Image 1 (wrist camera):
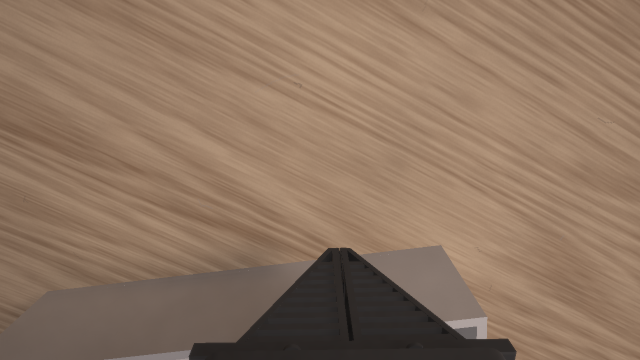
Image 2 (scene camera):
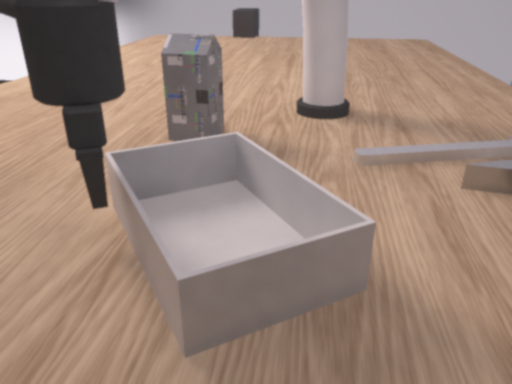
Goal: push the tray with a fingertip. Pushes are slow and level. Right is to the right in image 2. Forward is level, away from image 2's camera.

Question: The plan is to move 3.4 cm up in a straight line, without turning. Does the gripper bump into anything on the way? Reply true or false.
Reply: false

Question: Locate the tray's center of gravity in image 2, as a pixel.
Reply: (219, 222)
